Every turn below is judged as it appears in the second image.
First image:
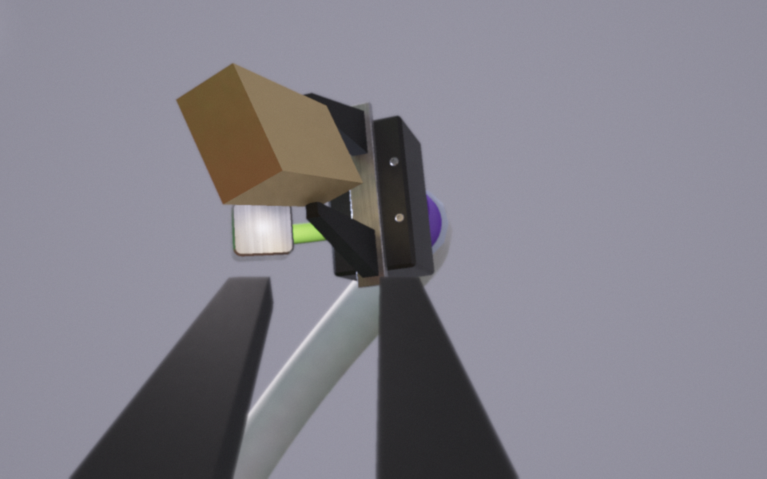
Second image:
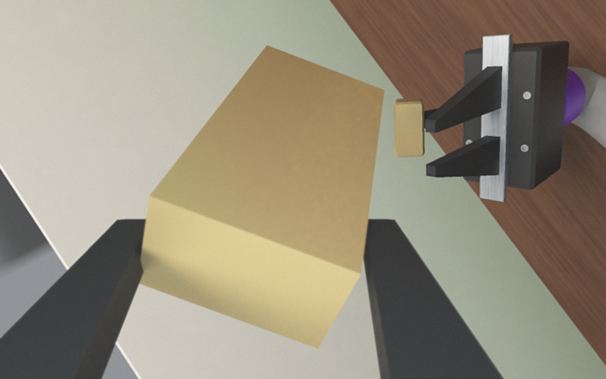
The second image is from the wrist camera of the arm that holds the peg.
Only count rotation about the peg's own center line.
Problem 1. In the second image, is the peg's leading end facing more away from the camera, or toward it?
Away

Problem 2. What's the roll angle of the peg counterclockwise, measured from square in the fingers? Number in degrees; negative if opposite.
-18
